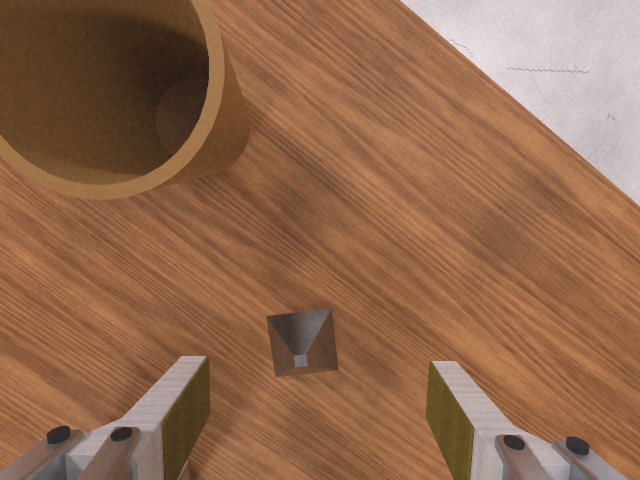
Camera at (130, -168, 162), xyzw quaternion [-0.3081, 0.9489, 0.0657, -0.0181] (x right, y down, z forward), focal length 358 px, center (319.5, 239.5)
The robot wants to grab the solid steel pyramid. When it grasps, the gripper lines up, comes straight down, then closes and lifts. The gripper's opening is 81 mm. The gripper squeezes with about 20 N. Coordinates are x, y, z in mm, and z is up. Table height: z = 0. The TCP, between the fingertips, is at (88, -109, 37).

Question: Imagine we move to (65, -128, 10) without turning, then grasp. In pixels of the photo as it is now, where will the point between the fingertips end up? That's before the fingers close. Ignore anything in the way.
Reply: (386, 351)

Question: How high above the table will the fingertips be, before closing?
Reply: 10 mm

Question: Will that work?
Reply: No.

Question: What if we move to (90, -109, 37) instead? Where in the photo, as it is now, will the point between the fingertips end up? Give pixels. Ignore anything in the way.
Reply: (314, 384)
